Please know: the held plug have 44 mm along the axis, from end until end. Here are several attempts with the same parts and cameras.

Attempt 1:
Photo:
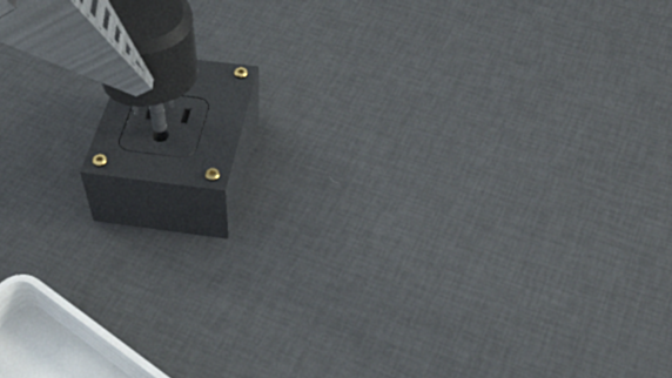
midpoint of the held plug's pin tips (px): (156, 116)
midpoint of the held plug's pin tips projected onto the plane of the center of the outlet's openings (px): (157, 122)
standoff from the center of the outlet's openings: 3.0 mm

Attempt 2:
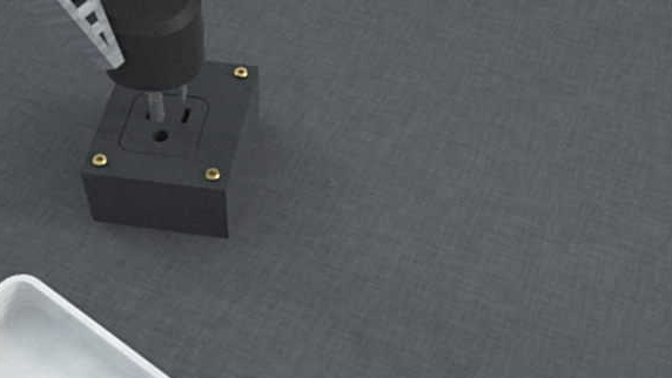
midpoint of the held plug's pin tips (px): (161, 106)
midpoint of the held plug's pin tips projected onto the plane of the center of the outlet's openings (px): (164, 123)
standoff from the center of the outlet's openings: 8.1 mm

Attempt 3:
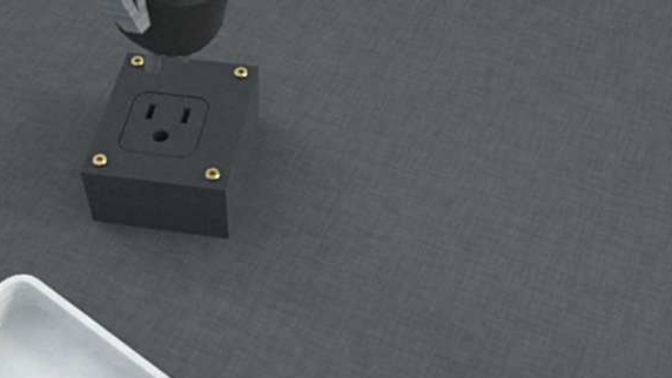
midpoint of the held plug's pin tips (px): (162, 57)
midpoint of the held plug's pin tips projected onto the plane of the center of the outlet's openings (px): (171, 126)
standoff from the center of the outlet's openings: 30.1 mm

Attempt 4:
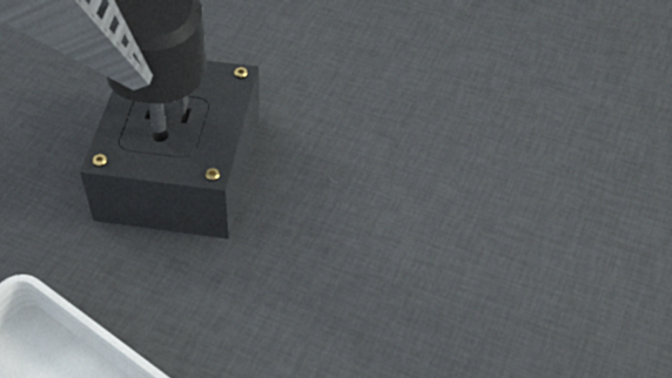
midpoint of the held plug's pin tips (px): (163, 116)
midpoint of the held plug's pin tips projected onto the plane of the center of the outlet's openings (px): (164, 123)
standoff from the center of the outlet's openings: 3.1 mm

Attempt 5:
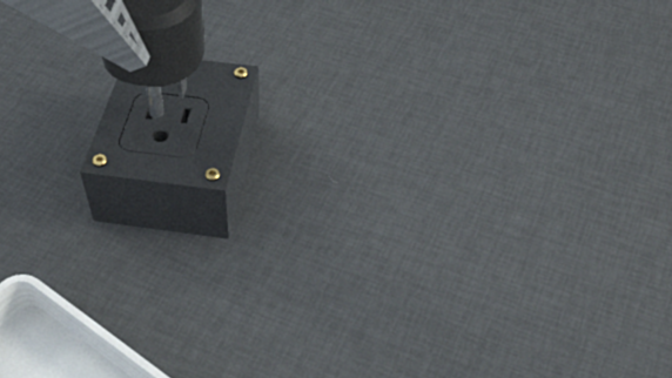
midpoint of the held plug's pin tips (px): (161, 101)
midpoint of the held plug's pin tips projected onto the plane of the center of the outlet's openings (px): (164, 123)
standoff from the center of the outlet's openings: 10.1 mm

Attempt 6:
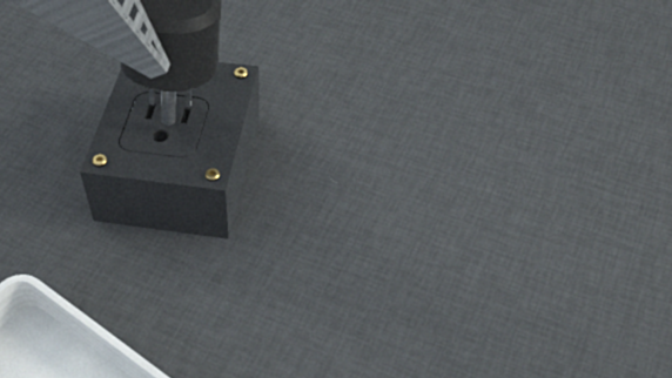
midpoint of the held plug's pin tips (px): (169, 110)
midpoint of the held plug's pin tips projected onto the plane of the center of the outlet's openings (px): (170, 118)
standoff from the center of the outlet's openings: 3.7 mm

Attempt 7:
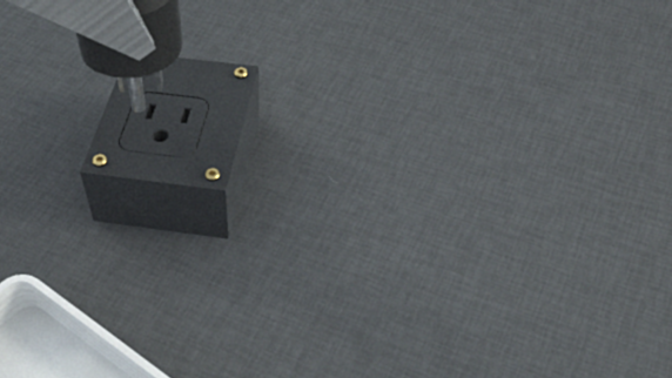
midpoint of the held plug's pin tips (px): (140, 96)
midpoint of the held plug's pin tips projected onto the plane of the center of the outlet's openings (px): (145, 125)
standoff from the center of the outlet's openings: 12.9 mm

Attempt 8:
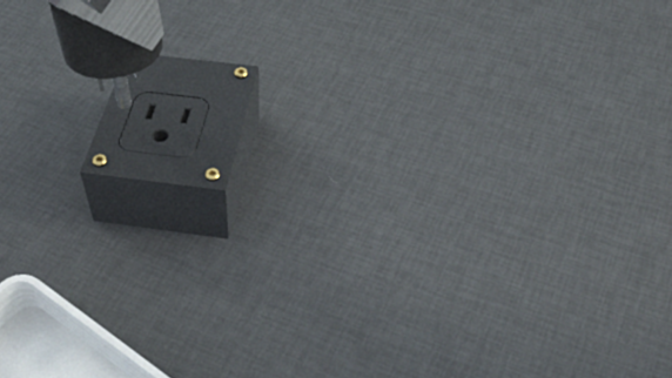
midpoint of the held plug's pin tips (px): (122, 92)
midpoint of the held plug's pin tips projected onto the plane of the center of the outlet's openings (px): (127, 118)
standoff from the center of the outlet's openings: 11.9 mm
